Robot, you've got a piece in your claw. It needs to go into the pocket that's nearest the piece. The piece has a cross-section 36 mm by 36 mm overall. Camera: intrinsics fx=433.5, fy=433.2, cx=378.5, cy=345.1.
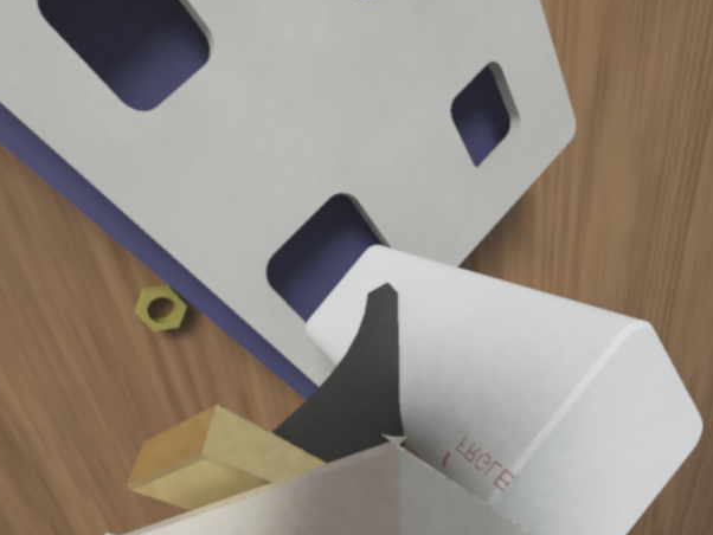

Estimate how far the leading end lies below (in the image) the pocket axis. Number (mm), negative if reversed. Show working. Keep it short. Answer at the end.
Leading end at (376, 319), pocket at (339, 271)
Gap along the axis ≈ 25.3 mm
Pushed straight in, it lands at (340, 302)
Its miss has a component of 27.5 px down in the image
Scale that way ≈ 2.79 px/mm
Offset = 27.5 / 2.79 = 9.9 mm
So: +9.9

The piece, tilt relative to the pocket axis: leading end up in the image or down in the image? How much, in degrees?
up, 3°

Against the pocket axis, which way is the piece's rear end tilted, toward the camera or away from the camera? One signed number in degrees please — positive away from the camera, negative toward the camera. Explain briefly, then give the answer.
If it were straight, the piece would be seen about 35° from end-on
It's seen about 30° from end-on
Its rear end leans 35 - 30 = 5° toward the camera, so its leading end points away from the camera
So: -5

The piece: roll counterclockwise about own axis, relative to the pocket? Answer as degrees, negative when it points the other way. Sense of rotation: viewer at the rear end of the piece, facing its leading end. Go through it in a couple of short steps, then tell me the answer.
Across its leading end, its midline runs from (341, 362) to (410, 278)
Matched to the pocket, that would run from (337, 358) to (414, 282)
So it's rolled about 6° counterclockwise
So: +6

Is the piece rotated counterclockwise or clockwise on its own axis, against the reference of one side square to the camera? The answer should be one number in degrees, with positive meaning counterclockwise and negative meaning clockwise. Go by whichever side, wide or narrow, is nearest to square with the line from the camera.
-8

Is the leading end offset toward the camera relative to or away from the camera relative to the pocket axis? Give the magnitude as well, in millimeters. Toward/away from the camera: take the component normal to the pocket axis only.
away, 5.0 mm

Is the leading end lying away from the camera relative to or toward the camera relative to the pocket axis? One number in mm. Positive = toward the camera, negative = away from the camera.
-5.0

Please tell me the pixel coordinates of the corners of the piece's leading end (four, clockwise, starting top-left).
(375, 241), (441, 310), (377, 389), (301, 331)

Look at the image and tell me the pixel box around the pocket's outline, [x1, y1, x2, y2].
[255, 181, 408, 352]

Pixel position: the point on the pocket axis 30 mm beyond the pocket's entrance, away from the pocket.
(384, 288)
